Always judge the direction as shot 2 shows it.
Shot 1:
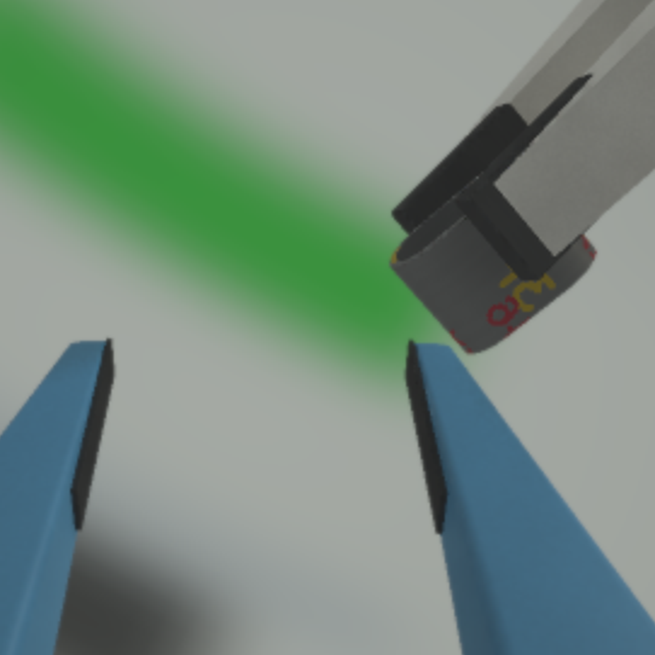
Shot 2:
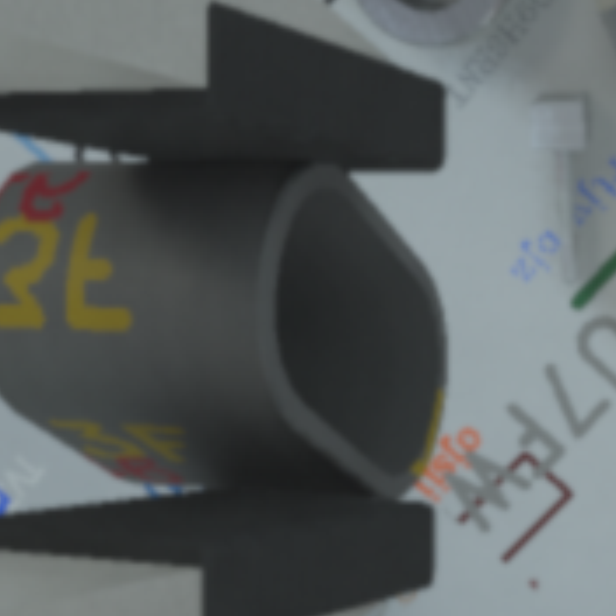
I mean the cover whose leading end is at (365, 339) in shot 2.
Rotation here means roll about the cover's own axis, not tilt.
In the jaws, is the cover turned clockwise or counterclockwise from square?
Clockwise

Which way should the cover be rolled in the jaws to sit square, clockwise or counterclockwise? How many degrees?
Counterclockwise, 23 degrees
